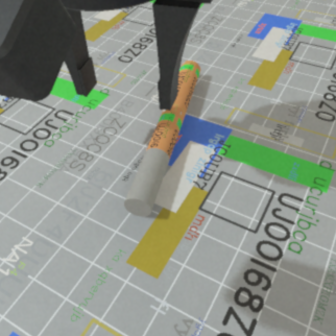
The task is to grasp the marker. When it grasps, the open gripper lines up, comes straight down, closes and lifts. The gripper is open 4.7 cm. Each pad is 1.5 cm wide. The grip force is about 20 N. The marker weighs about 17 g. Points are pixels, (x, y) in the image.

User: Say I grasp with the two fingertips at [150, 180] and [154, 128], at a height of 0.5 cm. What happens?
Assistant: A finger hits the marker on the way in.
